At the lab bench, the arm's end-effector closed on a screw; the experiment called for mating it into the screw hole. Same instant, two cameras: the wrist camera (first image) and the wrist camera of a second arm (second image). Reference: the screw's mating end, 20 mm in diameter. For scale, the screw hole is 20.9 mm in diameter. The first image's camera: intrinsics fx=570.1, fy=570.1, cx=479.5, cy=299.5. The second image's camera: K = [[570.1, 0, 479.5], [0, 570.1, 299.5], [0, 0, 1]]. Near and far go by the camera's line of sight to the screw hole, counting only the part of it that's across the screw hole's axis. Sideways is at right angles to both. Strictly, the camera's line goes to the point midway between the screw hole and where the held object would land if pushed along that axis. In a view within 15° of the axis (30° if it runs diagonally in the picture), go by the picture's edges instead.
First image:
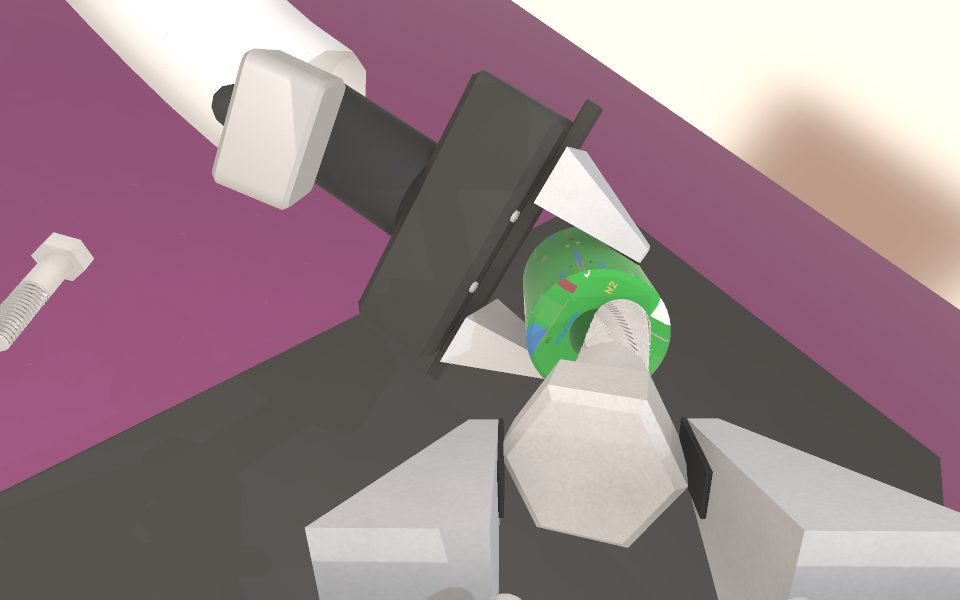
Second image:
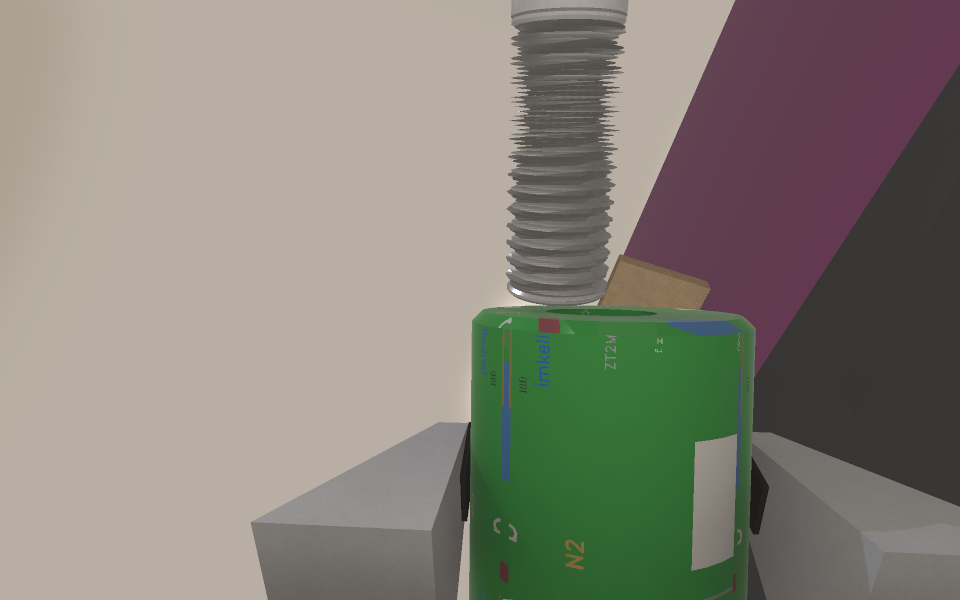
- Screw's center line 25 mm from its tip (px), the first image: (616, 348)
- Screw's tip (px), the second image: (555, 290)
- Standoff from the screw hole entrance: 3.8 mm
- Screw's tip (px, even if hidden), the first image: (621, 325)
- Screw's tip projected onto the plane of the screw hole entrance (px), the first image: (619, 321)
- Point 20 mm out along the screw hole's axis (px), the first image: (607, 362)
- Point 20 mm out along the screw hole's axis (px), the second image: (602, 205)
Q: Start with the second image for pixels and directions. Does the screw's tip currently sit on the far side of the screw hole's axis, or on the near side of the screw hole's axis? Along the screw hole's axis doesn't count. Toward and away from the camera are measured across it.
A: Far side
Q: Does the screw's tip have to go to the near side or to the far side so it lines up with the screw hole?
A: Near side
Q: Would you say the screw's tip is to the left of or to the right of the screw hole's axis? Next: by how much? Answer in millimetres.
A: 8.6 mm left
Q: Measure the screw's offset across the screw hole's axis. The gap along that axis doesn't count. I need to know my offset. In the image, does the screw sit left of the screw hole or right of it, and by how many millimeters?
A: Left of it, 8.6 mm
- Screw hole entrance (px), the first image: (598, 335)
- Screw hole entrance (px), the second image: (600, 312)
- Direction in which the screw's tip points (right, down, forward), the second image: [0.00, 0.95, 0.32]
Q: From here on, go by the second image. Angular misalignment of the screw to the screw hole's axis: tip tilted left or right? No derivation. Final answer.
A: Left
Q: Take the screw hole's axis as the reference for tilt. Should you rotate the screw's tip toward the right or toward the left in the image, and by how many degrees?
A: Toward the right, 2°
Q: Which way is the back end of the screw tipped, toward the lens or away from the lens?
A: Toward the lens
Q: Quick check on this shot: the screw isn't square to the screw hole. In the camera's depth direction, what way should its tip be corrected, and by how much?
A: Toward the camera, 16°
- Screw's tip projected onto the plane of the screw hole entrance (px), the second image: (555, 310)
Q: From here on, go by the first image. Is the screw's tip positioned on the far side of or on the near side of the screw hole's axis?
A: Near side
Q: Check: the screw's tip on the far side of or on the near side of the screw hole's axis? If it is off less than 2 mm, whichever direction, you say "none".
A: Near side
